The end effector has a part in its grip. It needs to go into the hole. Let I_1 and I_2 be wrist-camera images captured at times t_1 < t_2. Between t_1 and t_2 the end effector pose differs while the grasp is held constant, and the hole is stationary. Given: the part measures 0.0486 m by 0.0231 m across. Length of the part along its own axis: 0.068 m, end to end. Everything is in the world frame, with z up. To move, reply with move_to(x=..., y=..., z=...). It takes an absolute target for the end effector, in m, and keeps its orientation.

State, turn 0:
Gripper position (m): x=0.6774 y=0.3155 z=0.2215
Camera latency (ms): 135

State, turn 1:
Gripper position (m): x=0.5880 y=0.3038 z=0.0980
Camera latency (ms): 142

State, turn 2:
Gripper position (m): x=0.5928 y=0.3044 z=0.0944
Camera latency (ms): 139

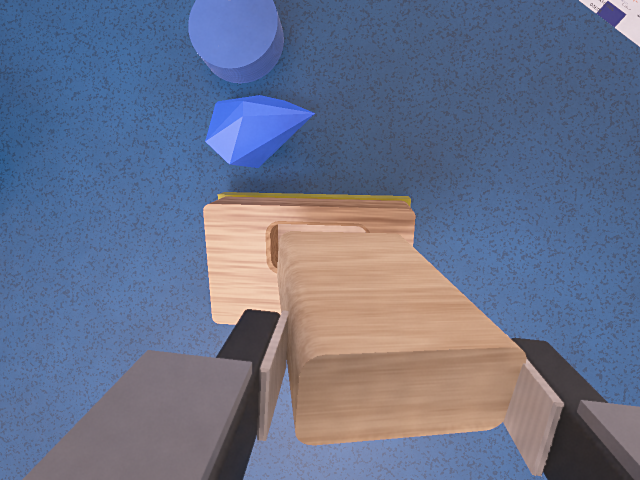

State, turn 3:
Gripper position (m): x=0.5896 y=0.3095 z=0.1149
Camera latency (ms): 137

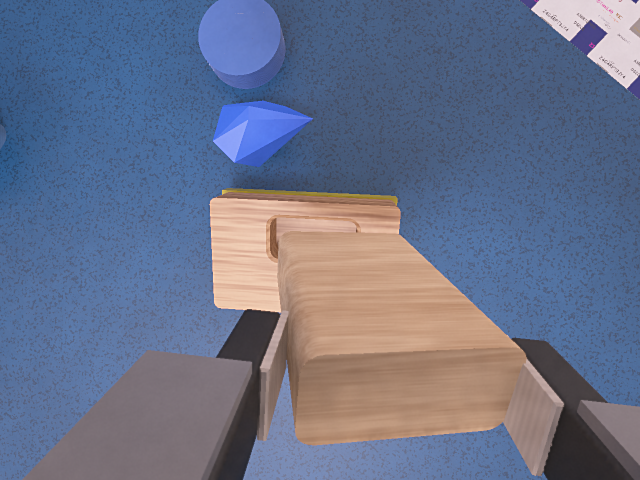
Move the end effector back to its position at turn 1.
move_to(x=0.5880, y=0.3038, z=0.0980)
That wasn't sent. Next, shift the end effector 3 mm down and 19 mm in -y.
move_to(x=0.5896, y=0.2905, z=0.1119)
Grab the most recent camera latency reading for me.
137 ms
